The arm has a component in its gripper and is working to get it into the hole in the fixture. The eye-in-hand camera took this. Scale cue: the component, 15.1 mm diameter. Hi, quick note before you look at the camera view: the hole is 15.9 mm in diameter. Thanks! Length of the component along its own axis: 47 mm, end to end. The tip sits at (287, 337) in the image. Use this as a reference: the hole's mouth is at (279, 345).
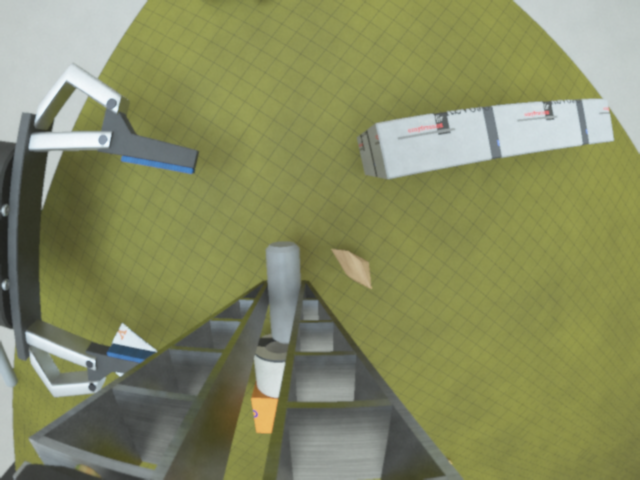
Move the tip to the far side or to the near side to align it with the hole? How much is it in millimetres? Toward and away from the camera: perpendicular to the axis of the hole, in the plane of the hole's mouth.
far side, 10.4 mm
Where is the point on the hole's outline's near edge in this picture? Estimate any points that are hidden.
(280, 353)
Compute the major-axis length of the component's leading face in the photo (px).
22 px
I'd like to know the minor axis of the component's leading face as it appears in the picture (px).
11 px
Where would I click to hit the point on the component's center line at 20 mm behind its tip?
(285, 300)
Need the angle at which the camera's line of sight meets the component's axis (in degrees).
60 deg
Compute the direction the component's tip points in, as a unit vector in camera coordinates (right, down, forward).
[0.01, 0.97, 0.24]
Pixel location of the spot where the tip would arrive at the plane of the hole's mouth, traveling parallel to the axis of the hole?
(288, 355)
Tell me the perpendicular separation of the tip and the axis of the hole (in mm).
11.2 mm
